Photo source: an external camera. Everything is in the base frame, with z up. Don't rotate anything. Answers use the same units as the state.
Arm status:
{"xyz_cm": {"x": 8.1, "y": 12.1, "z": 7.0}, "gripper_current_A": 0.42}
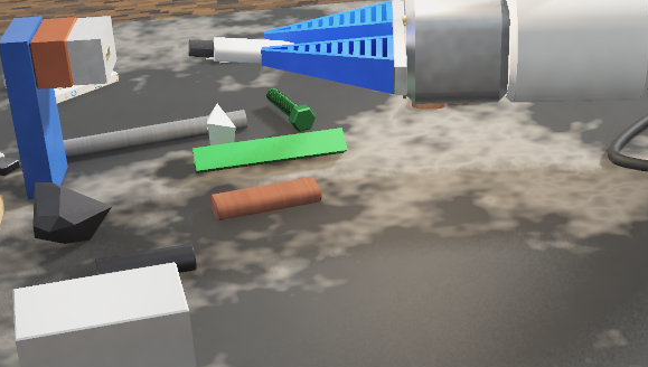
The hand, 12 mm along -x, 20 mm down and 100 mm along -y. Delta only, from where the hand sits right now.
{"x": -1.2, "y": -10.0, "z": -2.0}
